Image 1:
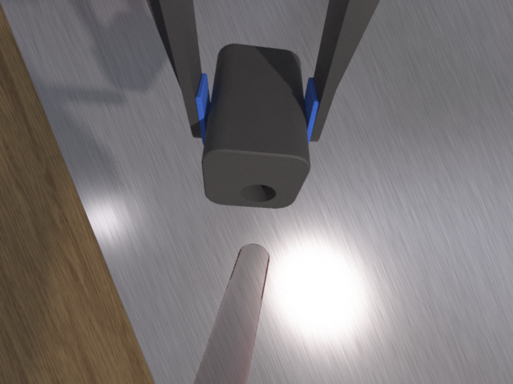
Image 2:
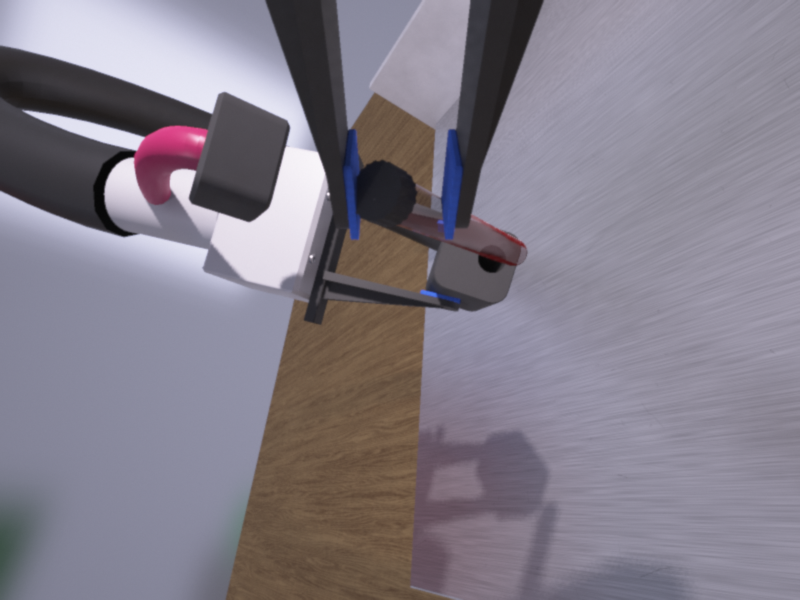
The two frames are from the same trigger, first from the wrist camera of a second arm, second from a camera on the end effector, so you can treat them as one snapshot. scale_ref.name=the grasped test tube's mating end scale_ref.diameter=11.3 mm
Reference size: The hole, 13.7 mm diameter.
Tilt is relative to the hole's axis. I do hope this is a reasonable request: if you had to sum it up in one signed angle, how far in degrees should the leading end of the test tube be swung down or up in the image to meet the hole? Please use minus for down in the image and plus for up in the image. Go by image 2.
-1.9°
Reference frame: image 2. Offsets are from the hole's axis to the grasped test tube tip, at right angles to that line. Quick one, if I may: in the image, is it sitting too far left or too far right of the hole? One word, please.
right
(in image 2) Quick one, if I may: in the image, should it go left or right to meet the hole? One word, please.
left
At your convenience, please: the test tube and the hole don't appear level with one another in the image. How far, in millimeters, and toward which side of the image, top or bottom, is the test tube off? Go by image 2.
Toward the bottom, 1.9 mm
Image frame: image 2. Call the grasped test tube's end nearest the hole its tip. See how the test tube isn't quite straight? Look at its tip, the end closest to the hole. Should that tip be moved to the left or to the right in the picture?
Left
